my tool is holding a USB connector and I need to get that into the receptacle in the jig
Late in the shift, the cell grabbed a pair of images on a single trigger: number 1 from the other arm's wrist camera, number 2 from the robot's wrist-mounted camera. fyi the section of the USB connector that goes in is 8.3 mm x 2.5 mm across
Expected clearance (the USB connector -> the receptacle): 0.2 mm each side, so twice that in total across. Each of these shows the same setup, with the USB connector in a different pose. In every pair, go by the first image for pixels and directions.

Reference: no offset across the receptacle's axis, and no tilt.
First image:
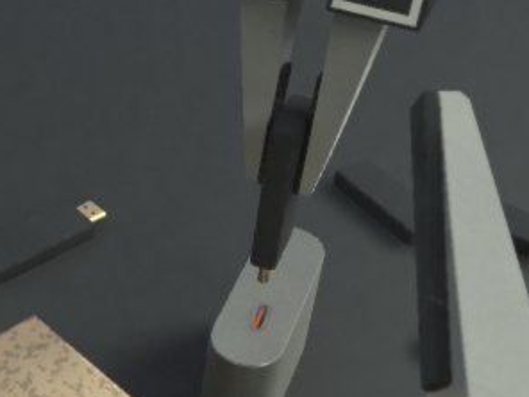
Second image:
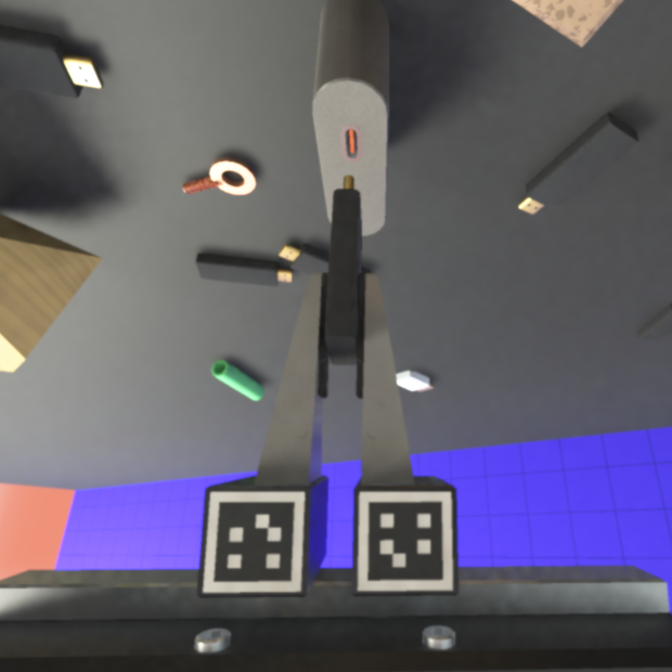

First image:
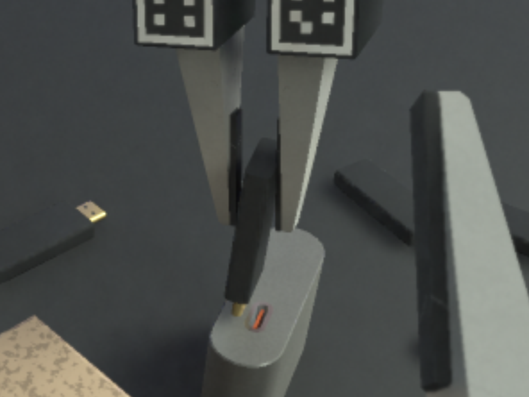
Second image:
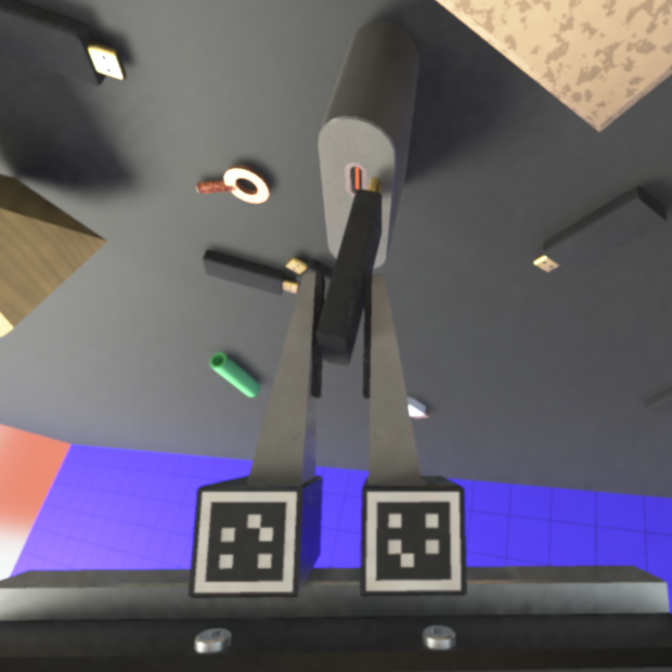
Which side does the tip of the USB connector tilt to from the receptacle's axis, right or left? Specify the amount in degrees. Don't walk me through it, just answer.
0.7° left

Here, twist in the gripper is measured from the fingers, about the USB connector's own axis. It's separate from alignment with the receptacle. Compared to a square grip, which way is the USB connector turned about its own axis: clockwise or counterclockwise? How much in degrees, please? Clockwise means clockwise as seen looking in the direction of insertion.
0.1° counterclockwise

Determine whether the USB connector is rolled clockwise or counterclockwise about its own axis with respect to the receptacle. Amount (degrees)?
2.1° counterclockwise

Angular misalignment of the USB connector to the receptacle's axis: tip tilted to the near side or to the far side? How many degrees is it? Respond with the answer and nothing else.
0.9° to the near side

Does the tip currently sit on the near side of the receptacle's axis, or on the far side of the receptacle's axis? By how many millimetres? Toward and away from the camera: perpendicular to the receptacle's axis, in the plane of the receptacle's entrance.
1 mm to the far side
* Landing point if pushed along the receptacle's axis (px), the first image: (239, 309)
